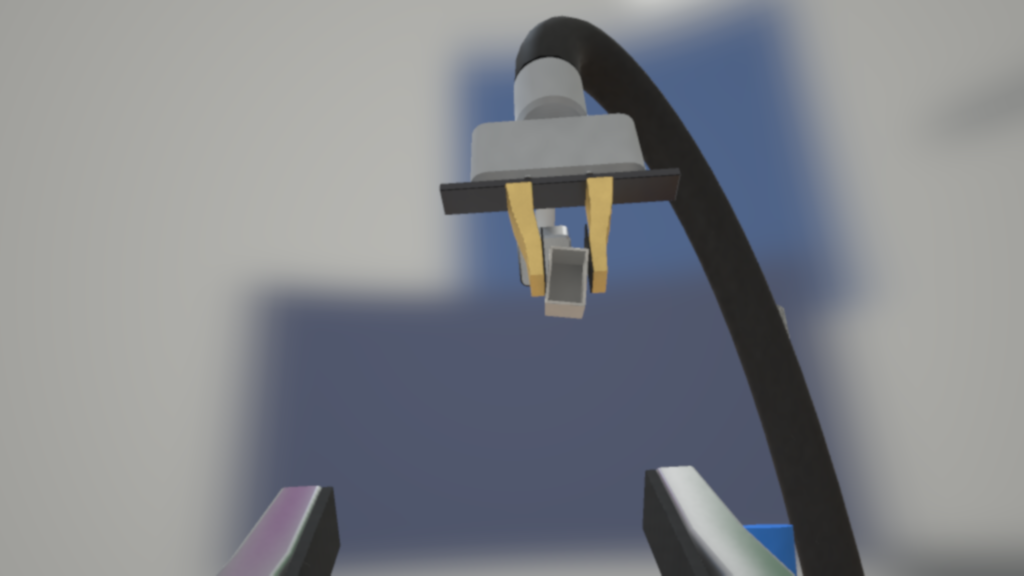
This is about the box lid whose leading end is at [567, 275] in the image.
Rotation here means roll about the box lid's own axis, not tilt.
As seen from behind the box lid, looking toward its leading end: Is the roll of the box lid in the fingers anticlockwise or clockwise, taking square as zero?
anticlockwise
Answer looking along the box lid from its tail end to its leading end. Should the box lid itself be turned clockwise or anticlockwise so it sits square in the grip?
clockwise
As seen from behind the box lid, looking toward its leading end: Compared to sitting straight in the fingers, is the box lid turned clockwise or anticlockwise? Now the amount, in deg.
9° anticlockwise
